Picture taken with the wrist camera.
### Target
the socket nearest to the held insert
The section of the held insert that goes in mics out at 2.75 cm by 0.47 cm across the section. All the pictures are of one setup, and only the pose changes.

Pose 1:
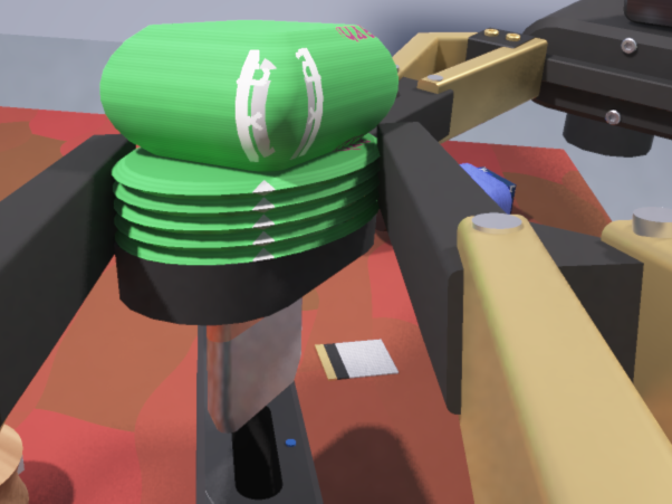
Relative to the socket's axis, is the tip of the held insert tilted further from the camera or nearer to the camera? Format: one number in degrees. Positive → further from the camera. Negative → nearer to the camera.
0
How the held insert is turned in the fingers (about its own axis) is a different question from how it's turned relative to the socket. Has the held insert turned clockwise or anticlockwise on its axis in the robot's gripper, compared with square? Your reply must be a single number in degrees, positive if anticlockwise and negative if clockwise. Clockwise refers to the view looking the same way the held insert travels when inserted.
-30
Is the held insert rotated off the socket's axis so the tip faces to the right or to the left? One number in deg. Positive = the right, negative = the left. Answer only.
1
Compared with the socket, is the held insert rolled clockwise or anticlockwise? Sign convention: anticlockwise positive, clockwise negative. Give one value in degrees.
-37
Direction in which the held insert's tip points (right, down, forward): [-0.02, 0.97, 0.25]

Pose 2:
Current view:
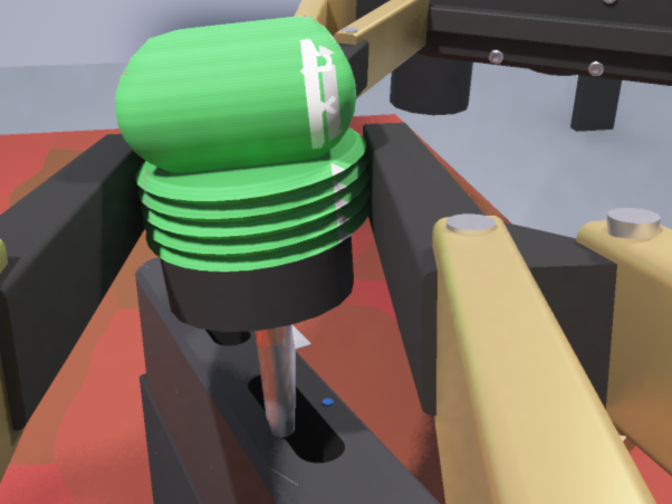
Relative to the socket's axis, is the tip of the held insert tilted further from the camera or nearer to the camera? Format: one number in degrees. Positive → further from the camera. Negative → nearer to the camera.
-1
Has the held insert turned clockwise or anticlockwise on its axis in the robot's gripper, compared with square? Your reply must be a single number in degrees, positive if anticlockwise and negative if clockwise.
0
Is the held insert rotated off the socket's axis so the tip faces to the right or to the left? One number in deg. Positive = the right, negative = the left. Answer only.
4
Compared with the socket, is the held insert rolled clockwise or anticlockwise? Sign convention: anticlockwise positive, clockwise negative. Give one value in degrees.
-24
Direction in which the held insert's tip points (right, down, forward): [0.11, 0.96, 0.24]

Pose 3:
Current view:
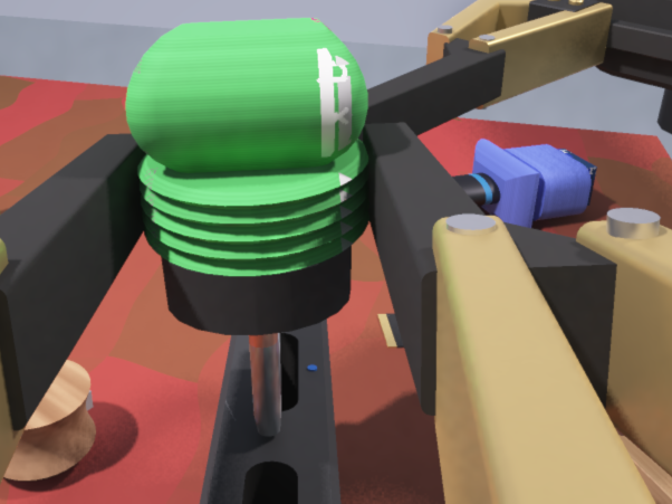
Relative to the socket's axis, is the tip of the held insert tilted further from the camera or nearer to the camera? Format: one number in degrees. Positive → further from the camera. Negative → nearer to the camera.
0
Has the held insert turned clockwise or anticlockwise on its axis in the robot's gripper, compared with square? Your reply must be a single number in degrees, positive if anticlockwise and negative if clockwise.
2
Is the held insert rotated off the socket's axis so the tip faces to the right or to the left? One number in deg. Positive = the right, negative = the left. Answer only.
4
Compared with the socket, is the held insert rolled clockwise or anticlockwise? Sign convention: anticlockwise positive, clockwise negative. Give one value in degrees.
2
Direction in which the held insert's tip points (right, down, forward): [0.04, 0.96, 0.27]

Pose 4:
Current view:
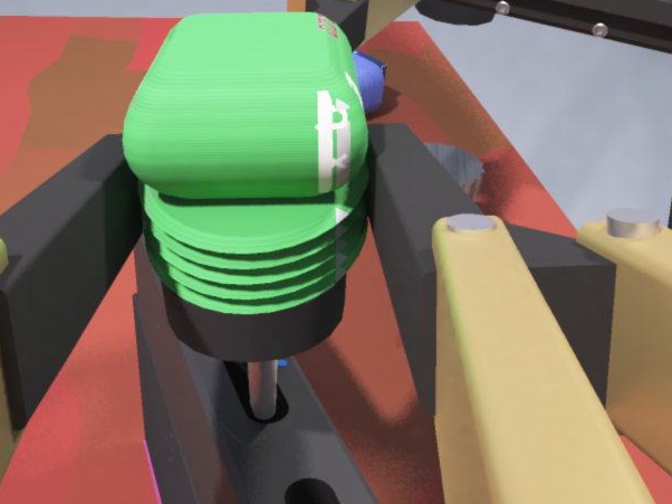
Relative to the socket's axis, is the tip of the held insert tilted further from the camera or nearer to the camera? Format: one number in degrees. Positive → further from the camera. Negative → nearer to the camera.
3
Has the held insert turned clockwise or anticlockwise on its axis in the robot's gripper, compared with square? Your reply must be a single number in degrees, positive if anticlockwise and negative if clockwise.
0
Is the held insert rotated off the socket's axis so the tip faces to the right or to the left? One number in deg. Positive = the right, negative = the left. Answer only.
2
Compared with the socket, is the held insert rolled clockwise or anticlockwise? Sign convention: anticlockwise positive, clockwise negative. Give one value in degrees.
-20
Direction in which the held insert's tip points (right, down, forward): [0.02, 0.89, 0.45]

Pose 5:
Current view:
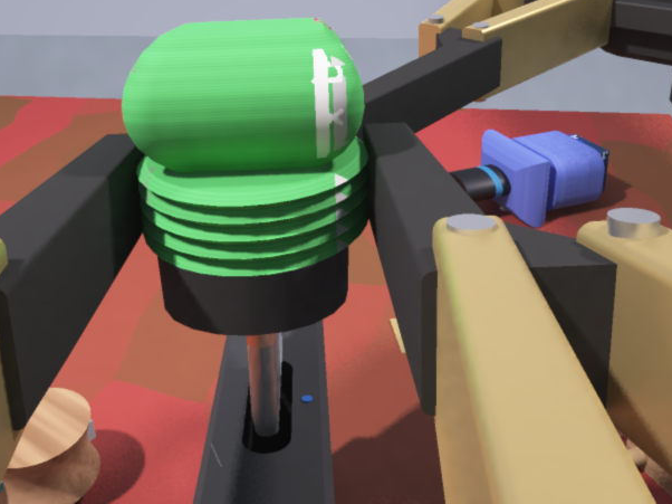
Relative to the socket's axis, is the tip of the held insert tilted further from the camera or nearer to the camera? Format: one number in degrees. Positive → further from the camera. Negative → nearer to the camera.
0
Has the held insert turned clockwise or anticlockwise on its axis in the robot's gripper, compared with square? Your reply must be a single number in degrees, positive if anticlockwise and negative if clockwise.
0
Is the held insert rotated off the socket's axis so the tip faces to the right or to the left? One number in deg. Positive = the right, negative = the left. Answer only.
0
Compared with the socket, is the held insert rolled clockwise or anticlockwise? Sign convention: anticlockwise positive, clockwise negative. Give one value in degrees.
0
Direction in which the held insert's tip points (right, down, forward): [0.04, 0.96, 0.27]

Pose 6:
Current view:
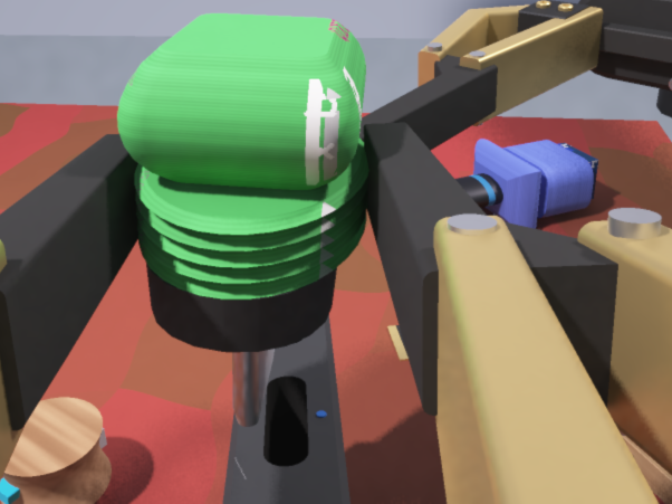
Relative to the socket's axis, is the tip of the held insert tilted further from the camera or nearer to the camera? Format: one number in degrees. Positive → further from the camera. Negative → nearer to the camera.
7
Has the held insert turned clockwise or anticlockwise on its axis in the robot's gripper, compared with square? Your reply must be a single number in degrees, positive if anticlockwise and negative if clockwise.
-6
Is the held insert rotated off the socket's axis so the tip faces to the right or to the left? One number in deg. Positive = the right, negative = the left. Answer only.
-3
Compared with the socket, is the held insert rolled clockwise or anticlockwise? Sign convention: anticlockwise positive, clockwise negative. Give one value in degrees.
-7
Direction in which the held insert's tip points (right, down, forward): [-0.02, 0.92, 0.38]

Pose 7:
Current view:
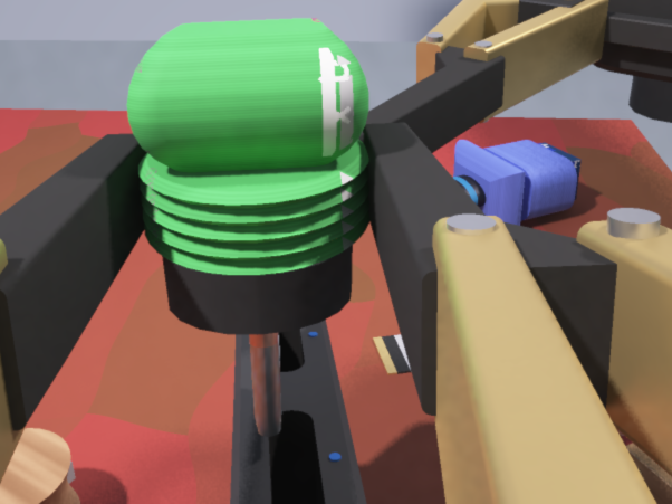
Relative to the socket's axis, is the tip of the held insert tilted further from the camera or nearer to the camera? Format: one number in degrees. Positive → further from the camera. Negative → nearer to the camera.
0
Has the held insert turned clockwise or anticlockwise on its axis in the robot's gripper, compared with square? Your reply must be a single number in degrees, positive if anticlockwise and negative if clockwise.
3
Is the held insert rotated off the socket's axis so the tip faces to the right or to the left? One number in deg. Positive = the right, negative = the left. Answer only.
0
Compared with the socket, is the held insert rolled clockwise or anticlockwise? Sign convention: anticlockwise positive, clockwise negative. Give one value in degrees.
-1
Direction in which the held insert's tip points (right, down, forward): [0.04, 0.96, 0.27]

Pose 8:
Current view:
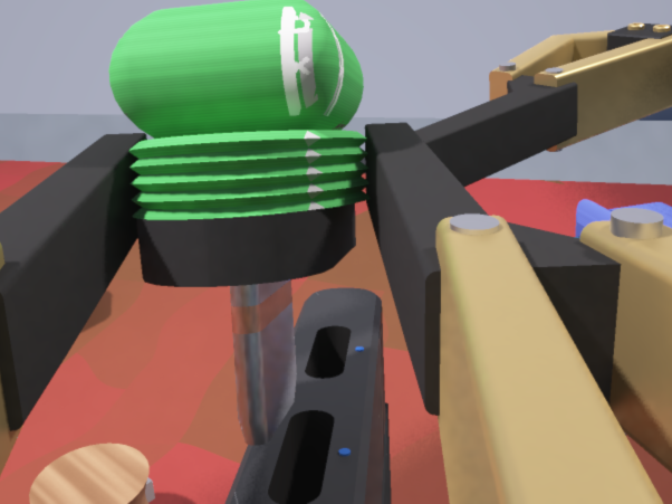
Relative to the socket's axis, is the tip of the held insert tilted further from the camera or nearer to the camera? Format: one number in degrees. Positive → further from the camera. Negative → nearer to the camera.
-8
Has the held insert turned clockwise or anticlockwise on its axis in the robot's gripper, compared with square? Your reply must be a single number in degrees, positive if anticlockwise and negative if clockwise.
-11
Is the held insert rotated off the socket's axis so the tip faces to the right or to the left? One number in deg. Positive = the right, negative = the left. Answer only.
0
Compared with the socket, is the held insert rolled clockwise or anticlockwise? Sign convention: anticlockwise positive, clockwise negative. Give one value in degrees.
-3
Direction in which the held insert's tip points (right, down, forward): [0.06, 1.00, 0.02]
